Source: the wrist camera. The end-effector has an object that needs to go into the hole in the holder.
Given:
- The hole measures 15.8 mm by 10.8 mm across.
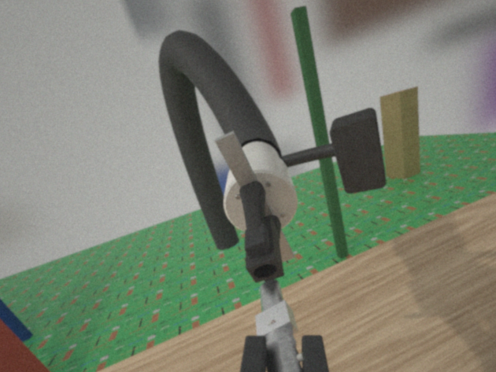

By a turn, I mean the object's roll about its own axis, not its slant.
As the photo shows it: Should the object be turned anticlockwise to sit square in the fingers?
No
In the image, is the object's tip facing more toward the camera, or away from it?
Away
